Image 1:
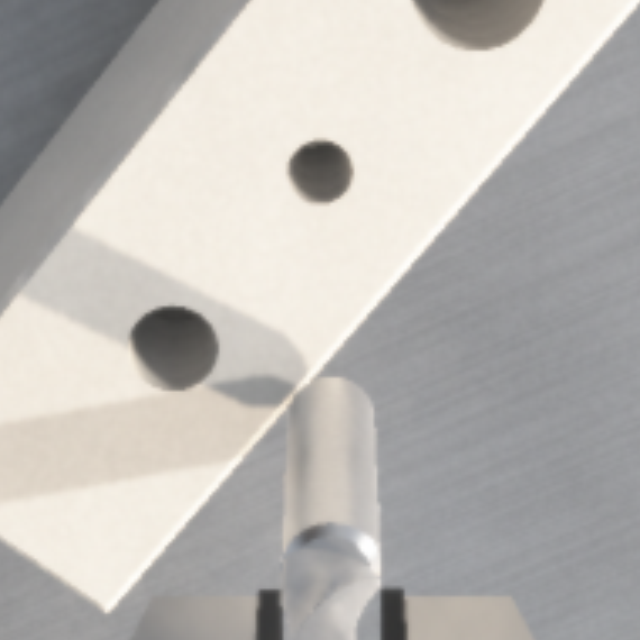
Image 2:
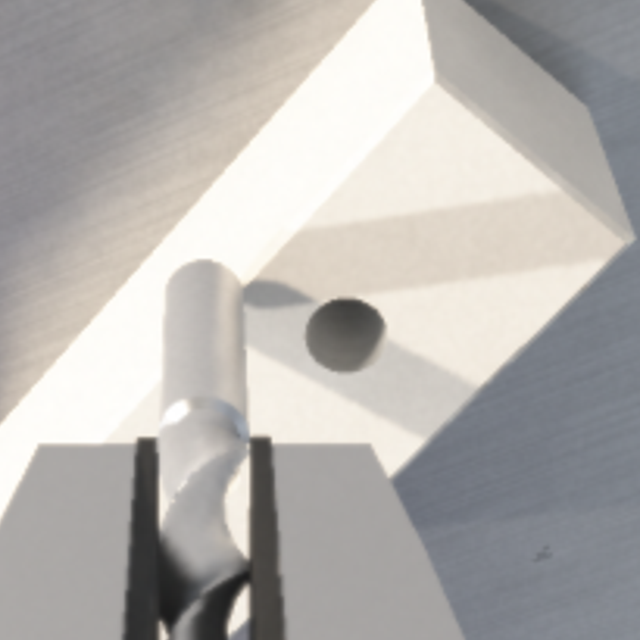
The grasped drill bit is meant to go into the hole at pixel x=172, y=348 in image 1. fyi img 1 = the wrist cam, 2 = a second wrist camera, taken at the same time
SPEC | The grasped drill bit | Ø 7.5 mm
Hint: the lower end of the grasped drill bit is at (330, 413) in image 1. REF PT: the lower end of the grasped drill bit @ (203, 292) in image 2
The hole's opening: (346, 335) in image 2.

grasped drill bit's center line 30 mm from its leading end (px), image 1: (331, 567)
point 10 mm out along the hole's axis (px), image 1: (171, 393)
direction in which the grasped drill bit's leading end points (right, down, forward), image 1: [0.02, -0.48, 0.88]
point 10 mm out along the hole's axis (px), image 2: (347, 380)
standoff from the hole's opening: 2.5 mm
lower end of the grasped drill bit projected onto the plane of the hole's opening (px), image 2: (204, 282)
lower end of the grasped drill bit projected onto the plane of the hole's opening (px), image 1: (329, 402)
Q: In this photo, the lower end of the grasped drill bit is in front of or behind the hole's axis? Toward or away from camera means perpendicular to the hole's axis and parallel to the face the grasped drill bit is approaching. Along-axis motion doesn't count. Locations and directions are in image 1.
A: behind
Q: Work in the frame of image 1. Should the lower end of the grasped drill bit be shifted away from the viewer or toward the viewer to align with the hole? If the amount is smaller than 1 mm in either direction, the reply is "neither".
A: toward
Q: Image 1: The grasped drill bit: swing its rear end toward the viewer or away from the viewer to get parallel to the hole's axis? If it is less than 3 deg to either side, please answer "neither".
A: neither
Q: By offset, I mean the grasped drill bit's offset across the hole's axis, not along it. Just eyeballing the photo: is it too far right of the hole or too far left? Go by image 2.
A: It's too far left.
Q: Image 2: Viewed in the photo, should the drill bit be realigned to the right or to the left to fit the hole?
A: Right
